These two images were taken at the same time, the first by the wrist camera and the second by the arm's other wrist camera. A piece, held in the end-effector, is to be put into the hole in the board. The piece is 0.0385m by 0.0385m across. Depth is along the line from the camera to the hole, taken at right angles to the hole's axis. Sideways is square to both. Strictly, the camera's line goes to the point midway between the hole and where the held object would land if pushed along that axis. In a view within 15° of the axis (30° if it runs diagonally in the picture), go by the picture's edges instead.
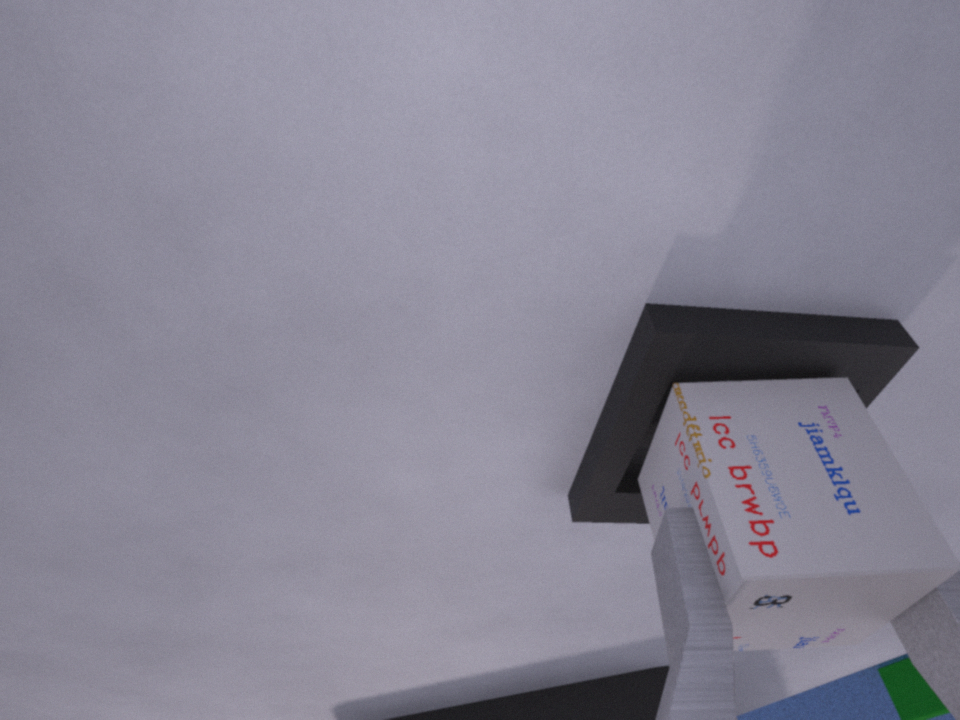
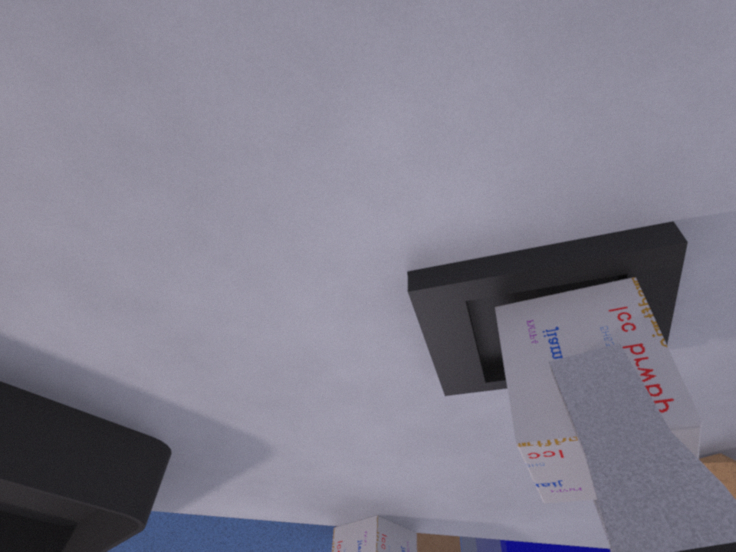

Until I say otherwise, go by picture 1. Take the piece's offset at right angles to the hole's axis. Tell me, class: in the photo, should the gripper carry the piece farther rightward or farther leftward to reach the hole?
It should carry it farther leftward.

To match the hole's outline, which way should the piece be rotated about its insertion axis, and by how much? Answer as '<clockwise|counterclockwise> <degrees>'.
clockwise 6

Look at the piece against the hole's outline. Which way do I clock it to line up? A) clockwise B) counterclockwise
A

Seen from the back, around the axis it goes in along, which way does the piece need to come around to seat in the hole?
Clockwise

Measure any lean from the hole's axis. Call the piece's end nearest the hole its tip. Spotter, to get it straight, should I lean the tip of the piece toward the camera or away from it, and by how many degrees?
Away from the camera, 2°

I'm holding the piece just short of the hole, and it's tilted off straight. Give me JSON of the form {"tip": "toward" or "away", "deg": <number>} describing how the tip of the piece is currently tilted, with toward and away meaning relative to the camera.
{"tip": "toward", "deg": 2}

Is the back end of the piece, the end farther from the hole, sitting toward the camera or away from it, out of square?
Away from it

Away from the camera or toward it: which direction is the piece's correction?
Away from the camera.

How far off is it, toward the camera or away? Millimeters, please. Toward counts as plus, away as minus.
+6.6 mm
